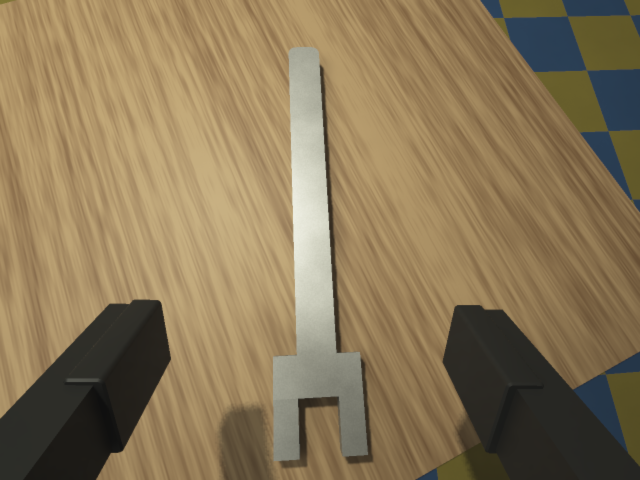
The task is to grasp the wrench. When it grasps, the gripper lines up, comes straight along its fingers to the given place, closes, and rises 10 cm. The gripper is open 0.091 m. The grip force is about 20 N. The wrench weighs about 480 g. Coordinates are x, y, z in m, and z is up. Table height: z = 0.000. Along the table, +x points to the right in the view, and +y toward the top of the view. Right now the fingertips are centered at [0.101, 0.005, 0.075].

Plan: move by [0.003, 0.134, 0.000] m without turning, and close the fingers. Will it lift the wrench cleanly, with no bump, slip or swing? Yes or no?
No

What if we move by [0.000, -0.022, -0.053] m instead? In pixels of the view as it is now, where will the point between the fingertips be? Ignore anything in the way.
[307, 387]

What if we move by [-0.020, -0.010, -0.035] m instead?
[259, 361]

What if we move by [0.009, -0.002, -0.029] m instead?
[330, 339]

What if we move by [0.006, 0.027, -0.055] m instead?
[321, 281]

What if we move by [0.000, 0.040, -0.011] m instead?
[309, 225]

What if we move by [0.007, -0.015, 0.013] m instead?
[332, 389]

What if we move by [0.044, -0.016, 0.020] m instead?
[476, 392]
